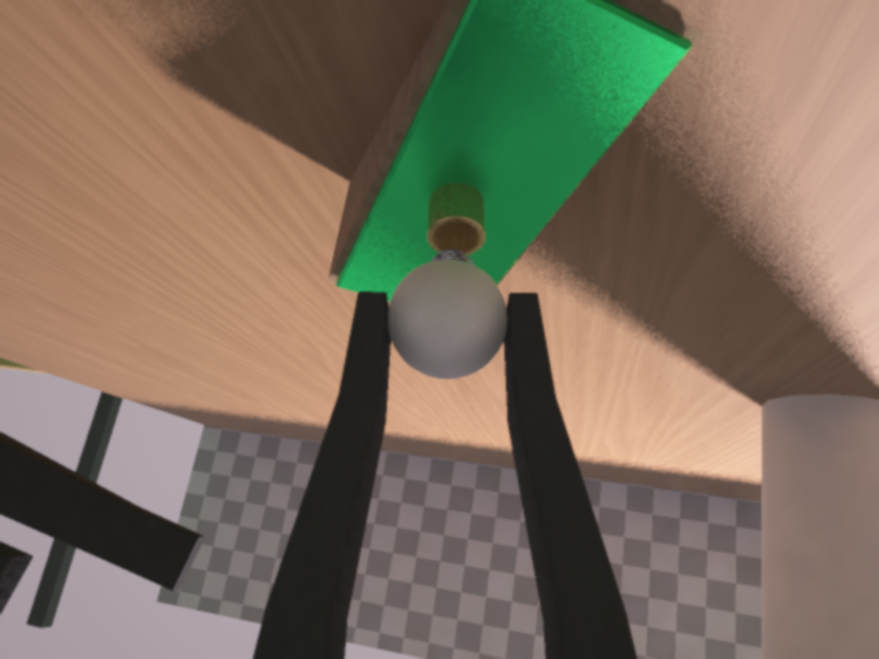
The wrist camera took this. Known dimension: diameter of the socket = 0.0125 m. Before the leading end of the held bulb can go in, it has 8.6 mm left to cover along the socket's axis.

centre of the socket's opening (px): [456, 238]
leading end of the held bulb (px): [451, 268]
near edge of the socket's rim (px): [456, 221]
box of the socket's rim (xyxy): [432, 221, 479, 254]
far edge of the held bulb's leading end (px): [451, 288]
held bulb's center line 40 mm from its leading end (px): [444, 348]
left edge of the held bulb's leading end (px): [430, 268]
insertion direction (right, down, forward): [0.02, -0.82, 0.58]
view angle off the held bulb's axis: 24 degrees
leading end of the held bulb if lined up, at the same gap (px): [455, 262]
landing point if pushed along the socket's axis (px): [452, 244]
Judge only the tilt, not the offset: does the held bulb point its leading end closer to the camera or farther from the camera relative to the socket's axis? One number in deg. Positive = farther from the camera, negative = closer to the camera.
+25
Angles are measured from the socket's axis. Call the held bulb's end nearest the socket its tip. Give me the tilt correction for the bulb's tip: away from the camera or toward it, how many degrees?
Toward the camera, 25°
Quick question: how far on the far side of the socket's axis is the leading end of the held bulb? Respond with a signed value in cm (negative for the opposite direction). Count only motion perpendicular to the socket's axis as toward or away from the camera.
+0.2
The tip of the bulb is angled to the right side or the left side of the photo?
It is angled to the right side.
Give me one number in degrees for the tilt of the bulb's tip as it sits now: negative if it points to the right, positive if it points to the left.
-2°
